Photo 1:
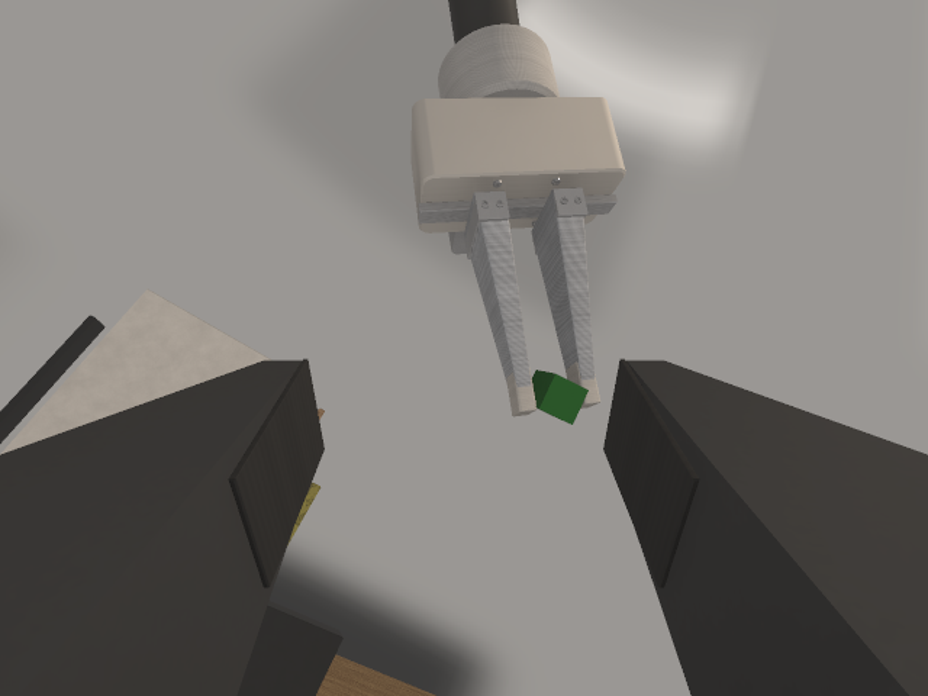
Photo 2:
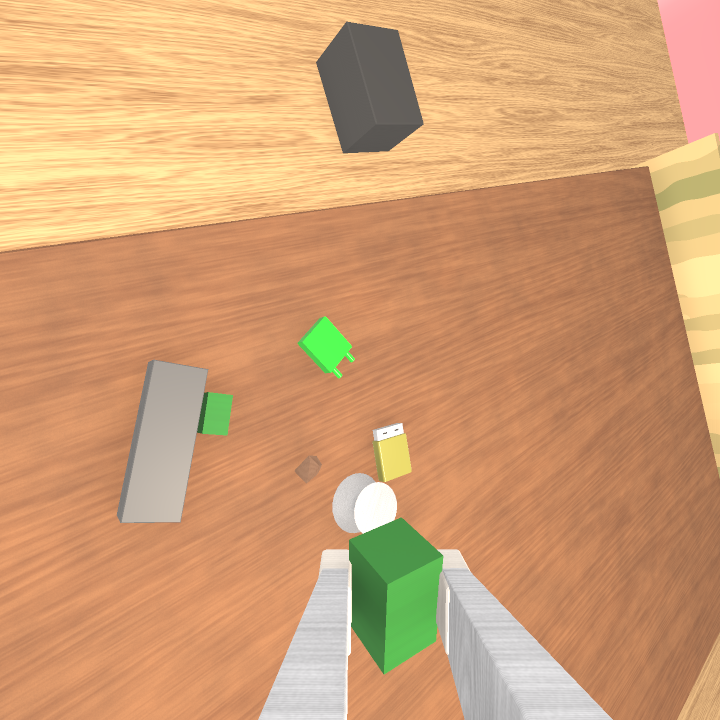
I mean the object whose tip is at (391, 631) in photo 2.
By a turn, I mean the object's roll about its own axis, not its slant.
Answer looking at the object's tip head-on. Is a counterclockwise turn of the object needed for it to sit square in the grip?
Yes

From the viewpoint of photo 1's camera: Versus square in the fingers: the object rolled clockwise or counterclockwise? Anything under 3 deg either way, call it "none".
Clockwise

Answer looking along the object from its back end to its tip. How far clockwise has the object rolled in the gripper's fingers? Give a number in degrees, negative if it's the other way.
-31

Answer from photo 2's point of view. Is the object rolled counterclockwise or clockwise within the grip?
Counterclockwise
